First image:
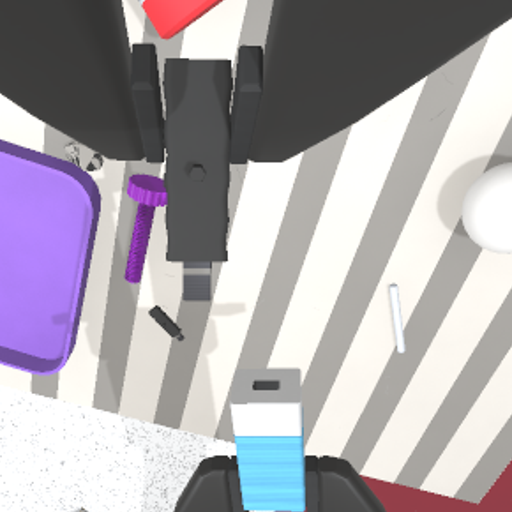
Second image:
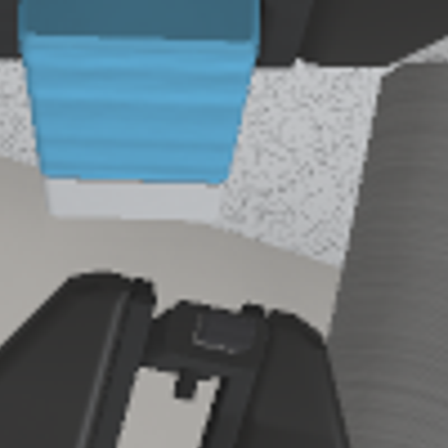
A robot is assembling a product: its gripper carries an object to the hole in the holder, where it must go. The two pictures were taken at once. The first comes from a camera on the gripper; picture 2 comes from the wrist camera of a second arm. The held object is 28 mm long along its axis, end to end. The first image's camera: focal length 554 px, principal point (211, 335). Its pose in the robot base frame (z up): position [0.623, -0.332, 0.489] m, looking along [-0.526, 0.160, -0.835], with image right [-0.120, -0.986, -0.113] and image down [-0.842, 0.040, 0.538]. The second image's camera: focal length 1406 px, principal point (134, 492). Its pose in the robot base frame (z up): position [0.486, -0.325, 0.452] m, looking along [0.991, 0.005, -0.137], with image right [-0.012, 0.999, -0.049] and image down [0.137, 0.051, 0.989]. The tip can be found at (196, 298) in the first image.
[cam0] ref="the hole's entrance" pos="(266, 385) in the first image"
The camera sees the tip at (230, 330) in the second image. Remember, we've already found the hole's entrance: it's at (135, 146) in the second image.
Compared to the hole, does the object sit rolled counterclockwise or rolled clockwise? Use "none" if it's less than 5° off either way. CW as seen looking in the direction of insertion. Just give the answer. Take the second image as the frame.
Counterclockwise
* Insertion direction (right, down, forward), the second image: [0.01, -0.12, -0.99]
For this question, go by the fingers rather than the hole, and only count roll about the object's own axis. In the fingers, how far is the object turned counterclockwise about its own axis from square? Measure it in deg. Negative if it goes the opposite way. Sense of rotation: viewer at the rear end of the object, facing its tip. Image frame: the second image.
0
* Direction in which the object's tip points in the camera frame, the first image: [-0.02, 0.92, 0.39]
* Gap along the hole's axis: 19 mm
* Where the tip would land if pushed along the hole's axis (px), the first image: (213, 412)
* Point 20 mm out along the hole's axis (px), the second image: (132, 243)
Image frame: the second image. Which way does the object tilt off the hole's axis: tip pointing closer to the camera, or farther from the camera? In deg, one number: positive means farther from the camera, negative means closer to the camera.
-8
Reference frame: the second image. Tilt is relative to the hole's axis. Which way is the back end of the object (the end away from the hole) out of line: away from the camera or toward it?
Away from the camera
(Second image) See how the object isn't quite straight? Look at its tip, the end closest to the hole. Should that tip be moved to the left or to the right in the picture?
Left
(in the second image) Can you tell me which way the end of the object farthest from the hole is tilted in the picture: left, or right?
Left
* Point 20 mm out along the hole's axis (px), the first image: (256, 269)
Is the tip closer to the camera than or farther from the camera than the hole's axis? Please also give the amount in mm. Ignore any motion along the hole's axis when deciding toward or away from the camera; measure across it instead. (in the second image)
Closer, 6 mm
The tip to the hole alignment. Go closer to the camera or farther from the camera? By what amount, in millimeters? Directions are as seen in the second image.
Farther, 6 mm
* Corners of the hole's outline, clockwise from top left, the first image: (253, 380), (280, 379), (279, 390), (252, 390)
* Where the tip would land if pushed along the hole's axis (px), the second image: (255, 254)
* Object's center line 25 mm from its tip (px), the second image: (179, 350)
